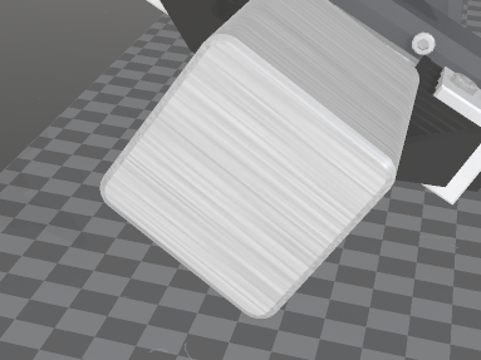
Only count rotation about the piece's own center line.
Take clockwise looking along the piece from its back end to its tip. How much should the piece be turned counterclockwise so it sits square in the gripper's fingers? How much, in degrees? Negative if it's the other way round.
-4

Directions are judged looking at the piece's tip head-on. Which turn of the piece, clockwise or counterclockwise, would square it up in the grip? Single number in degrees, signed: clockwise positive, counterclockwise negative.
-4

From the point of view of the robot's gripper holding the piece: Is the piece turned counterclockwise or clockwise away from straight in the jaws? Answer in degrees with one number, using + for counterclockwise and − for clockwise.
4

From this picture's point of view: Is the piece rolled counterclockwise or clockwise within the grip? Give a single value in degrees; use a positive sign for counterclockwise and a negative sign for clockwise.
-4
